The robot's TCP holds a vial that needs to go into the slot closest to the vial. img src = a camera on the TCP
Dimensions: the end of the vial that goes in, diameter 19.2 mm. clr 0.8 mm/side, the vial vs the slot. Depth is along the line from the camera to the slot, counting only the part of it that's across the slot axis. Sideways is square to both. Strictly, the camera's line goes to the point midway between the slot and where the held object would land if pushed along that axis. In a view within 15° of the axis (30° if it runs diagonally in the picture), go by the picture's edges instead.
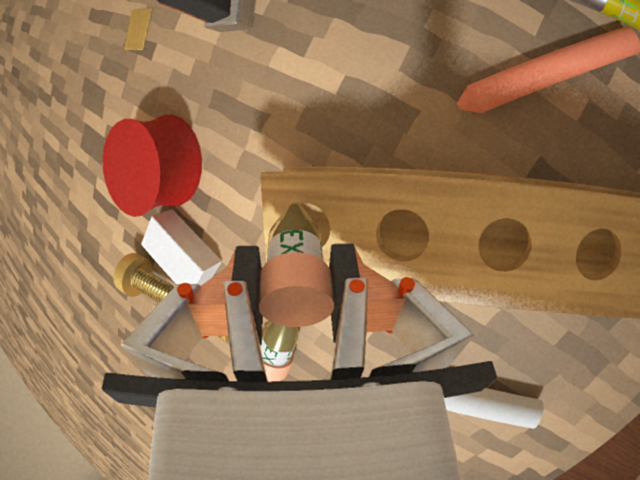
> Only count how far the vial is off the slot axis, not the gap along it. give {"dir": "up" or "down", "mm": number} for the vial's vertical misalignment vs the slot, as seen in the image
{"dir": "up", "mm": 10.1}

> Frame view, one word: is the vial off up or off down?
up

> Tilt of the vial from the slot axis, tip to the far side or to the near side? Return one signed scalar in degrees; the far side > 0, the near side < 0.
7.2

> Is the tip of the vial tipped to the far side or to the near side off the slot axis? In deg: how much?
7.2 degrees to the far side

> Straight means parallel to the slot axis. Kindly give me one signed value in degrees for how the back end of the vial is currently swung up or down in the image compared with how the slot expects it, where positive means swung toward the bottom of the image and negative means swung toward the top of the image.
+36.6°

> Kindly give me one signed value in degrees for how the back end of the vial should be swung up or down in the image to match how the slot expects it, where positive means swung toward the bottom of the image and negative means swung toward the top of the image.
-36.6°

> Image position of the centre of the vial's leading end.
(294, 206)

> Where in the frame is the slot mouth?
(306, 227)

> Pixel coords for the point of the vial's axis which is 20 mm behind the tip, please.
(294, 242)

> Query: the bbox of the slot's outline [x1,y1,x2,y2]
[284, 203, 330, 251]

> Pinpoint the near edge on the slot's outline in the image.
(326, 217)

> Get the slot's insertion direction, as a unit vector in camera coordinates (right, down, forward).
[0.38, -0.29, 0.88]

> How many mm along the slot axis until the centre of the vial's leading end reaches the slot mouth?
4.8 mm

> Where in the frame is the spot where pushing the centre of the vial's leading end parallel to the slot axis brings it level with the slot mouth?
(299, 203)

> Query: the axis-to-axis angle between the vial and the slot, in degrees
37.2
